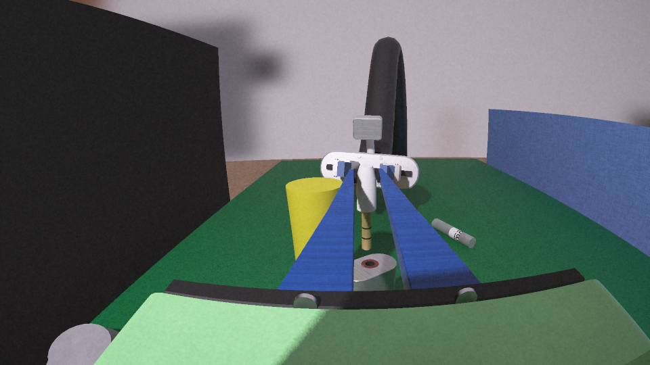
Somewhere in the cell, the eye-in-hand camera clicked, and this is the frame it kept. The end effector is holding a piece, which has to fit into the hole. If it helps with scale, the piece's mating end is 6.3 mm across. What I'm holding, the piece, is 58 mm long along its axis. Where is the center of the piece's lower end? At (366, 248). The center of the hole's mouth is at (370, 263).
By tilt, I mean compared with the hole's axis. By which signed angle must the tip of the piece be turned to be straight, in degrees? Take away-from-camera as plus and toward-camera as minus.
-4°
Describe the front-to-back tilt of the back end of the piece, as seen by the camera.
Leaning toward the camera
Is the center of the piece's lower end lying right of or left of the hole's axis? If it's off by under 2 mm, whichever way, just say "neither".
left
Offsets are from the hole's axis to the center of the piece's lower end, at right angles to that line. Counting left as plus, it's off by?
2.7 mm
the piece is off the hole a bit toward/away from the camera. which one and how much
away, 3.7 mm
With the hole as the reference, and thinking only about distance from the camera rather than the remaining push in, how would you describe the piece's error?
Further from the camera than the target
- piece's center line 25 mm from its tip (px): (366, 215)
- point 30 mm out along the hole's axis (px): (371, 223)
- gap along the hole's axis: 9.6 mm
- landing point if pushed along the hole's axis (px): (366, 260)
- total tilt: 4°
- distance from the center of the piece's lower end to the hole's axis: 4.6 mm
